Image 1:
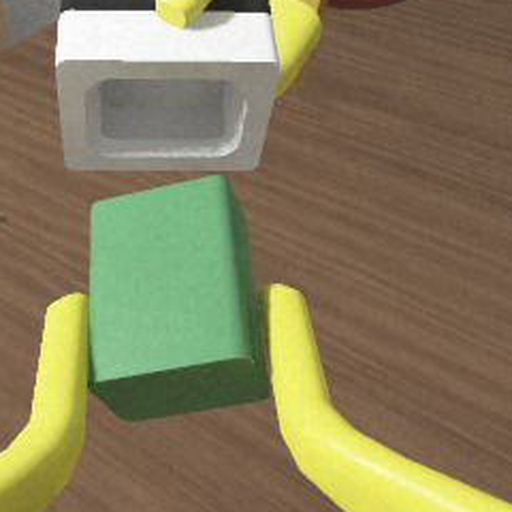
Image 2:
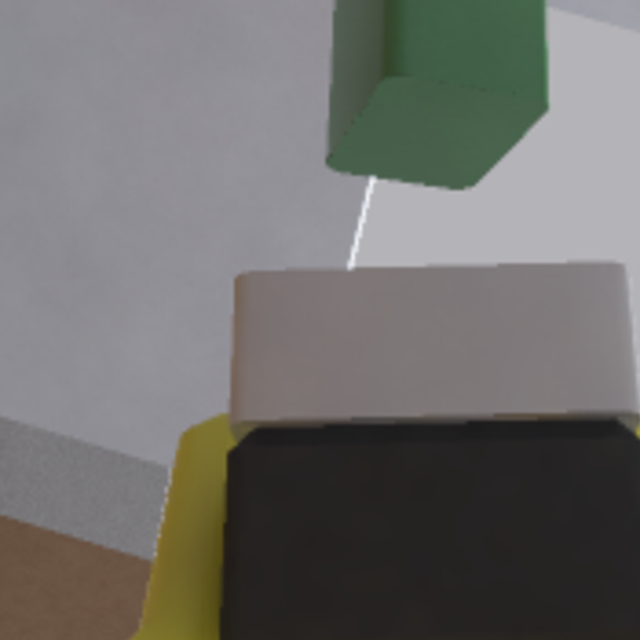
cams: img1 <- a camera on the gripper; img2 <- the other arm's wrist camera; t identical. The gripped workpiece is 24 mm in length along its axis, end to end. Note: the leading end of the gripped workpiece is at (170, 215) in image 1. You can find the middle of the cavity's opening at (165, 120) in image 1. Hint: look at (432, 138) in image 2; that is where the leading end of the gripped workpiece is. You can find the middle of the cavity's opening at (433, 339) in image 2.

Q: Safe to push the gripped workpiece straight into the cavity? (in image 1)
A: No. Tilt the gripped workpiece's back end 2° to the far side, pivoting on its leading end. Roll it 20° clockwise, as seen from its back end. Then push it straight in.

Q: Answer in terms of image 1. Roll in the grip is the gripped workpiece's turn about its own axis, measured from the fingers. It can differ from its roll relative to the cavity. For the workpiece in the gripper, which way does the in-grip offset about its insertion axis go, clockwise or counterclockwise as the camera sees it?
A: counterclockwise

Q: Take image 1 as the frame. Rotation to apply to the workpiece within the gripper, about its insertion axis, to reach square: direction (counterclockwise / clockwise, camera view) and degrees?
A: clockwise, 16°
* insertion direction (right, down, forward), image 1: [-0.03, -0.79, 0.62]
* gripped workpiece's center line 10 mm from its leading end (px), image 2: (433, 30)
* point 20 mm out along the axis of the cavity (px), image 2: (427, 104)
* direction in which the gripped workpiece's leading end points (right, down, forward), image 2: [-0.01, 0.91, -0.42]
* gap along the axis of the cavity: 16.8 mm
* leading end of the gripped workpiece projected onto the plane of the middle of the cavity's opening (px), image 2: (438, 338)
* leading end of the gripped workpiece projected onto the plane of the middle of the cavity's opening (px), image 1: (166, 119)

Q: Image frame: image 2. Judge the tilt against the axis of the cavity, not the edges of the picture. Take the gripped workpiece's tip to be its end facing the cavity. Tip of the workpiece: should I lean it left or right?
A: Right.
